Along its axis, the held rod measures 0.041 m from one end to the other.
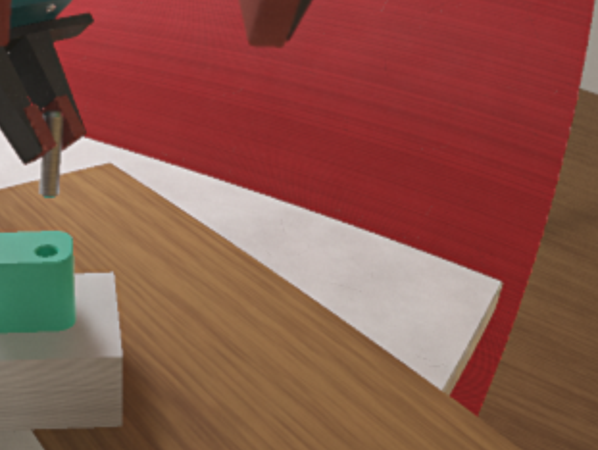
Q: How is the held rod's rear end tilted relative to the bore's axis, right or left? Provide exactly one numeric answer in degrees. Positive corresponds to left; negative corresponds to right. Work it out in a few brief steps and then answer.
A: Tip at (48, 196)
30 mm back along its center line: (52, 134)
If it were straight, that would be at (45, 135)
The difference has a component of 7.5 px right
At about 2.22 px/mm, that's 7.5 / 2.22 = 3.4 mm
Its rear end leans asin(3.4 / 30) = 7° that way, so its tip points left
Answer: -7

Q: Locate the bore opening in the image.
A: (46, 250)

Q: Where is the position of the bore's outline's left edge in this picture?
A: (35, 251)

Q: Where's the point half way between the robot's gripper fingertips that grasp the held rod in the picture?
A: (55, 149)

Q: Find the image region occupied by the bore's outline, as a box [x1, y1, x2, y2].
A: [35, 245, 57, 256]

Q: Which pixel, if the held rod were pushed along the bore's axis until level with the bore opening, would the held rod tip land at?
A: (52, 248)

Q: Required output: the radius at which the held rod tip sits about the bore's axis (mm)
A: 3.4
